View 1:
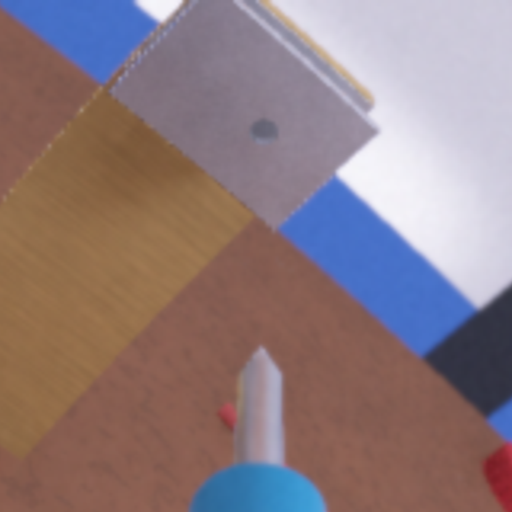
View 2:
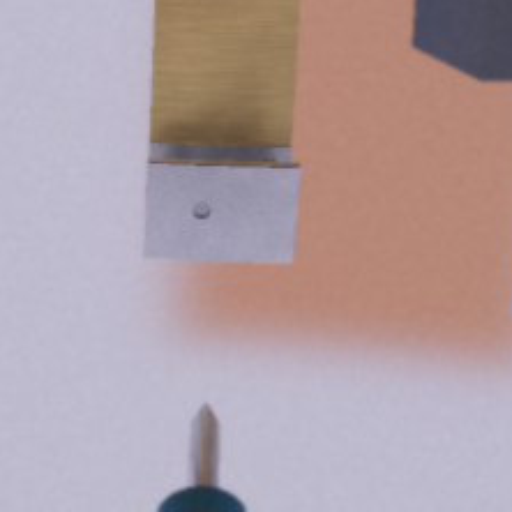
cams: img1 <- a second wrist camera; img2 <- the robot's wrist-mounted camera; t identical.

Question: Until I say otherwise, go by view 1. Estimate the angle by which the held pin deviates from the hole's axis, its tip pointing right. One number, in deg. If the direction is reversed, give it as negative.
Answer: 0
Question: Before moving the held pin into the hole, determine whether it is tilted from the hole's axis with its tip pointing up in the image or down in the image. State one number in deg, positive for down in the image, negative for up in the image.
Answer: -3
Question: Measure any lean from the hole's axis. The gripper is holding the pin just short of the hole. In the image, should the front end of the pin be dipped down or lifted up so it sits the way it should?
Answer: down
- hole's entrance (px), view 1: x=264, y=132
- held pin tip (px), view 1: x=261, y=350
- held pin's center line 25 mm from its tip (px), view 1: x=257, y=497
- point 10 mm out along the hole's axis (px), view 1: x=263, y=147
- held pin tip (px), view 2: x=205, y=403
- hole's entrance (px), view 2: x=201, y=210
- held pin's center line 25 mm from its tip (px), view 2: x=202, y=505
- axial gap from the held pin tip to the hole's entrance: 86.8 mm
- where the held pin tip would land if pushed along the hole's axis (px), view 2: x=199, y=212
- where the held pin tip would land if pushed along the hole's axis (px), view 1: x=268, y=132
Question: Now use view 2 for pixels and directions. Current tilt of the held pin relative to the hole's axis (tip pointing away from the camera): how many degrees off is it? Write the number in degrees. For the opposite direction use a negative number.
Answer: 2
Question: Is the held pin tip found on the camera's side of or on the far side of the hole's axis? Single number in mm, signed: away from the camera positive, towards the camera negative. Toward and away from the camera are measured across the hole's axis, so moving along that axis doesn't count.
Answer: 0.4
